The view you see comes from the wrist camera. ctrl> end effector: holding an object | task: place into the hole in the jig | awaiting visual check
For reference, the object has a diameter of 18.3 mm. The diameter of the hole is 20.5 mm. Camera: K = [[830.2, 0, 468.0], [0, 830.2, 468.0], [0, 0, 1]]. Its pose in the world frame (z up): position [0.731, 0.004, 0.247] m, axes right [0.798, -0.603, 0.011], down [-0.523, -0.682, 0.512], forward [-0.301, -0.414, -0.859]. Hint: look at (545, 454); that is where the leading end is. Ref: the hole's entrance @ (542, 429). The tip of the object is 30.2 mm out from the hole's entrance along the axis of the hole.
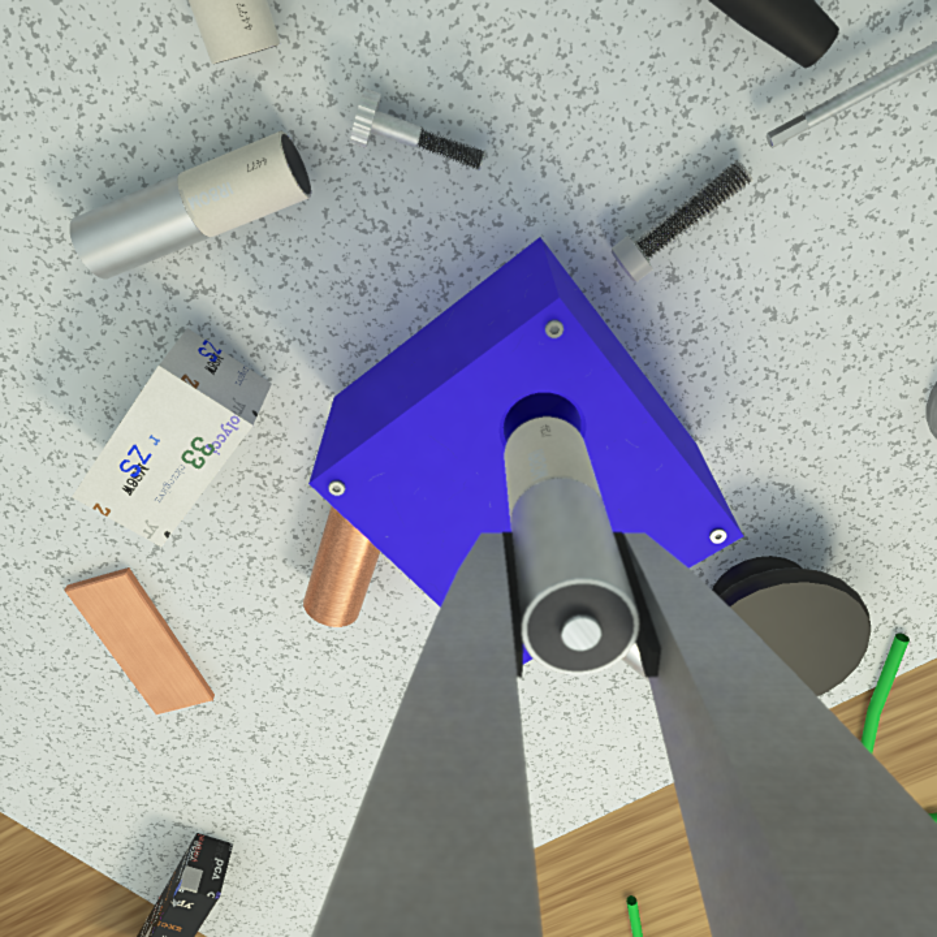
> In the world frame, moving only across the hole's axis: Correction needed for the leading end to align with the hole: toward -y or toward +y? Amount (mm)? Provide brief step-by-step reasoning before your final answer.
Move to the right ≈ 0.5 mm, along [0.90, -0.43, 0.00]
Move further from the camera ≈ 10.1 mm, along [-0.43, -0.90, 0.00]
y: 0.5 × -0.43 + 10.1 × -0.9 = -9.3 mm
Final answer: 9.3 mm -y

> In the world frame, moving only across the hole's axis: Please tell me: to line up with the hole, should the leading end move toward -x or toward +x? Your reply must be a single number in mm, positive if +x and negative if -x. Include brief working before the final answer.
Move to the right ≈ 0.5 mm, along [0.90, -0.43, 0.00]
Move further from the camera ≈ 10.1 mm, along [-0.43, -0.90, 0.00]
x: 0.5 × 0.9 + 10.1 × -0.43 = -3.9 mm
Final answer: -3.9

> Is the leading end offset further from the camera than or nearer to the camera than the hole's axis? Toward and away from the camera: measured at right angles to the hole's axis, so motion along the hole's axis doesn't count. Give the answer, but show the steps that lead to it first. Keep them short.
Leading end at (545, 454), hole at (542, 429)
Gap along the axis ≈ 30.2 mm
Pushed straight in, it lands at (534, 395)
Its miss has a component of 34.8 px nearer to the camera
Scale that way ≈ 3.44 px/mm
Offset = 34.8 / 3.44 = 10.1 mm
Final answer: nearer

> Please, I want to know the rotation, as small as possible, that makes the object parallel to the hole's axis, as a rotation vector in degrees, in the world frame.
[5, -3, 0]

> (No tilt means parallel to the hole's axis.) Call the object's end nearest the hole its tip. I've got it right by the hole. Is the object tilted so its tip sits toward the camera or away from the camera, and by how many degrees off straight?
Tip away from the camera, 5°

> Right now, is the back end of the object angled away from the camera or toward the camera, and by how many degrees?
Toward the camera, 5 degrees

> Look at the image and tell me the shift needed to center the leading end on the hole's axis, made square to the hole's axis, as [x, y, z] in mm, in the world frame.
[-3.9, -9.4, 0.0]

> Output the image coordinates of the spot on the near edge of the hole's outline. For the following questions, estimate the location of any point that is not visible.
(536, 394)

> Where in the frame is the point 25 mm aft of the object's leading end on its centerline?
(555, 506)

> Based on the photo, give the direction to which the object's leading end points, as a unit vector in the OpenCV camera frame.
[0.00, -0.43, 0.90]

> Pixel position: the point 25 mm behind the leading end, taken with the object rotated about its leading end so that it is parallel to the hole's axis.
(556, 517)
